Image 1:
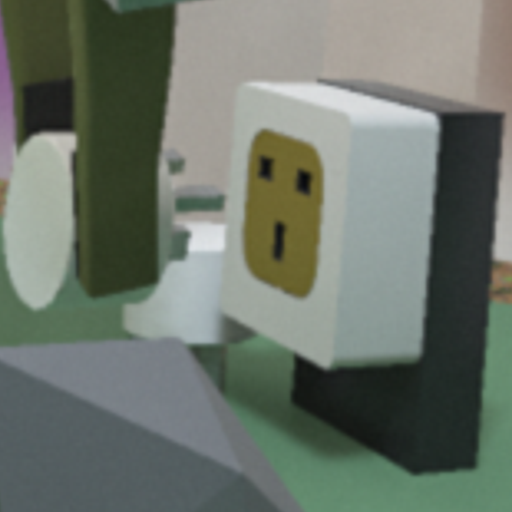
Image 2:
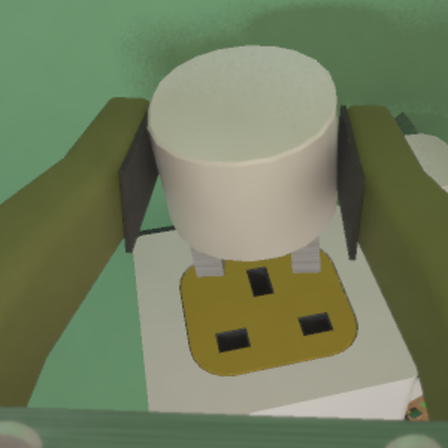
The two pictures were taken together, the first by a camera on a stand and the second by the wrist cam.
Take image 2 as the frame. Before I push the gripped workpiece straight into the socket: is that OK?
No. Swing the gripped workpiece's tail end 5° to the right, pivoting on its leading end. Twist it 14° anticlockwise, as seen from its tail end. Move the gripped workpiece 1.8 mm to the right. Then slide it straight in.
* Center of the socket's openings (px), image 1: [281, 212]
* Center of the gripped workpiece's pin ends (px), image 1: [192, 214]
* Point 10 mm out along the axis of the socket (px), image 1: [245, 212]
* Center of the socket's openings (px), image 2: [266, 302]
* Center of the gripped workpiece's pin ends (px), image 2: [259, 238]
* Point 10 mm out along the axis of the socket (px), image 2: [266, 278]
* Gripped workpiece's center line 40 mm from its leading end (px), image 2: [242, 103]
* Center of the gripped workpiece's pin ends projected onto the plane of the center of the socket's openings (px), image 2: [259, 304]
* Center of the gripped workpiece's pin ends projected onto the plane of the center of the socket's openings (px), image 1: [284, 213]
